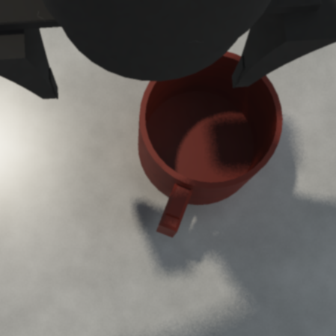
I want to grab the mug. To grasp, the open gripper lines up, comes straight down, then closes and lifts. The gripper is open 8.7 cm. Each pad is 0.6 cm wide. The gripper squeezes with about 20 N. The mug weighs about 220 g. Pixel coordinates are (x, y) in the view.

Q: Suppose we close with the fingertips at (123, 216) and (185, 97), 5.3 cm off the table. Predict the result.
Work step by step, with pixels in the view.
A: Way in: clear.
The fingers overlap it by 2.7 cm from their tips.
Width at the pads: 0.8 cm
Once gripped, the pads press on it head-on.
Weight: about 220 g
Center of mass: (199, 143), 3.7 cm horizontally from the middle of where it's gripped
The pads can hold that.
Answer: It's held firmly, and lifts cleanly.
